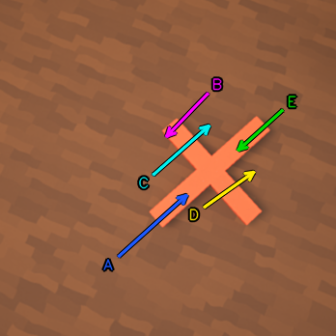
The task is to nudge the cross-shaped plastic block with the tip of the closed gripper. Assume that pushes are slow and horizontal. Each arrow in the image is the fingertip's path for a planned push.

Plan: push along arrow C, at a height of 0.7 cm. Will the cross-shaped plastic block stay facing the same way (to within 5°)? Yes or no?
No
